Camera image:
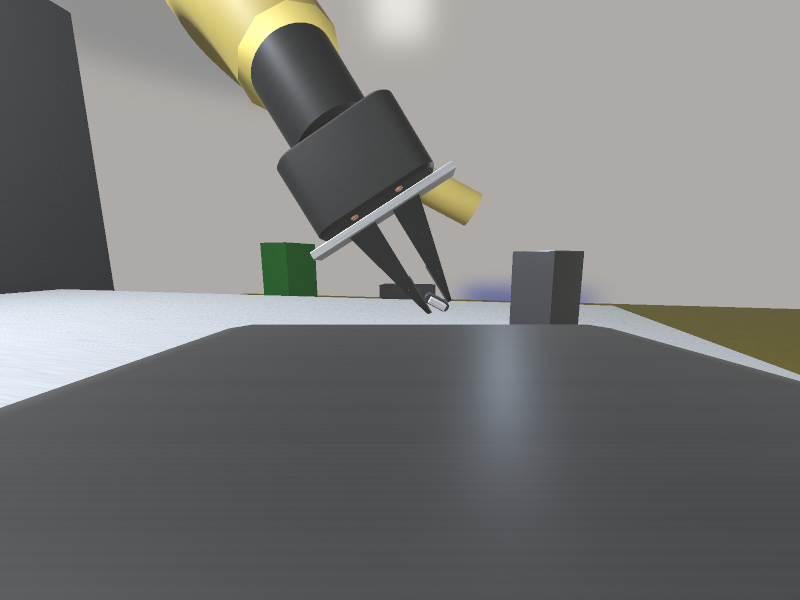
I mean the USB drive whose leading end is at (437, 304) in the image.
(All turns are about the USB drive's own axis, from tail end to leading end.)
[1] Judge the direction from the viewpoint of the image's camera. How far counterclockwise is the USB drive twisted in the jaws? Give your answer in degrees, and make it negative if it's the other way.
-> 30
